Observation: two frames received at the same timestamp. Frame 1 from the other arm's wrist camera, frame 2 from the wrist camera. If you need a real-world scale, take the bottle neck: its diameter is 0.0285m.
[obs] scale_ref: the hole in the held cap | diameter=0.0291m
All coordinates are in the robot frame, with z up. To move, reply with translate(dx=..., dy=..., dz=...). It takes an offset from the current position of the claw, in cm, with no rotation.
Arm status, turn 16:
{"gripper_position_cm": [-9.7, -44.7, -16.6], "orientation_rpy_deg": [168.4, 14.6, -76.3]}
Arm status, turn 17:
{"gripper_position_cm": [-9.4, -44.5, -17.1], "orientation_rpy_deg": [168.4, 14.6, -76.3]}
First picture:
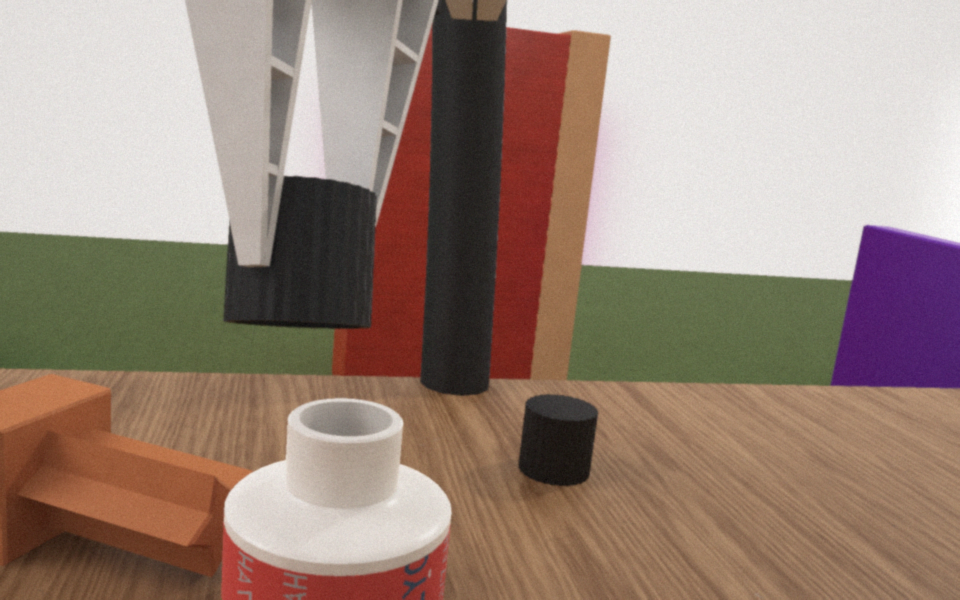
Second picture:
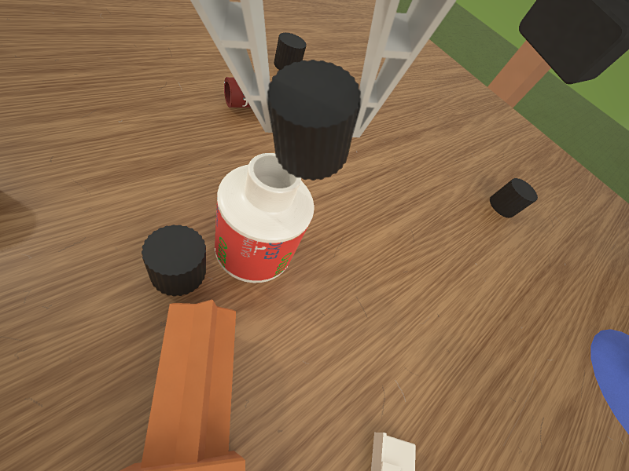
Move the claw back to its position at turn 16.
translate(dx=-0.3, dy=-0.2, dz=0.5)
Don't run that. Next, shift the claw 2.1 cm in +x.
translate(dx=2.1, dy=0.0, dz=0.0)
